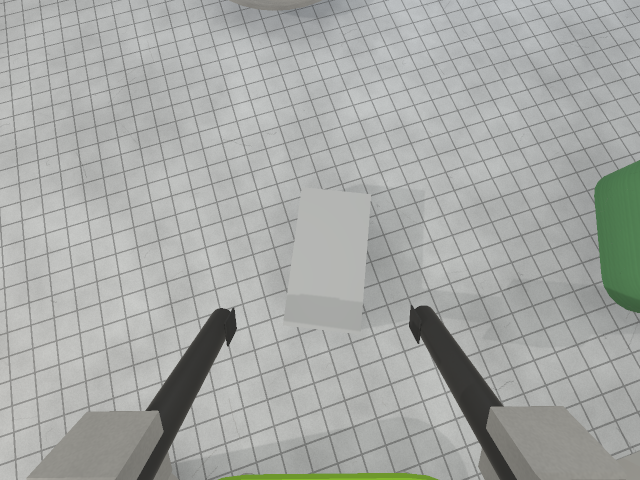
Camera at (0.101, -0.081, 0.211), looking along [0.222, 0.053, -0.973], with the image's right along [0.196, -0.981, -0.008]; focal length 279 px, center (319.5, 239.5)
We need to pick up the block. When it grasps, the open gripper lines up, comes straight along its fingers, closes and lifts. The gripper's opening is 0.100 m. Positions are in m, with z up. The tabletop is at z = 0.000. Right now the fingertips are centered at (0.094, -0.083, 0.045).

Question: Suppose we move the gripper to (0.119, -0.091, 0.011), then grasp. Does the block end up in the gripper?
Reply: Yes.
